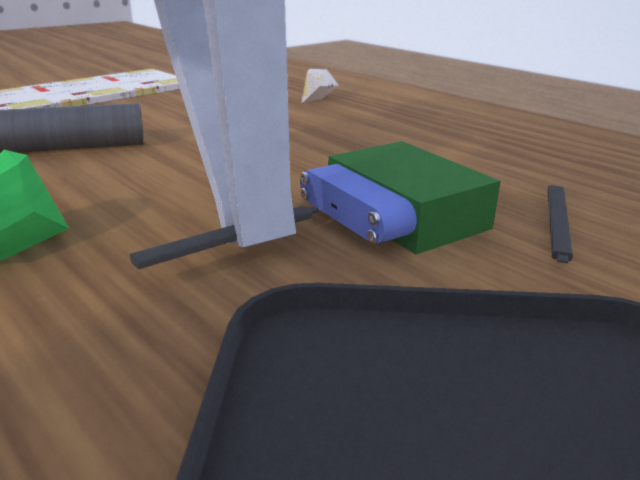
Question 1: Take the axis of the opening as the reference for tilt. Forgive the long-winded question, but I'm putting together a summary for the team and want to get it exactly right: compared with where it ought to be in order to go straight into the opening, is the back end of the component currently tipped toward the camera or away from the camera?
Toward
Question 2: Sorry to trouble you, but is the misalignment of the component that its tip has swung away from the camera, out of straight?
Yes
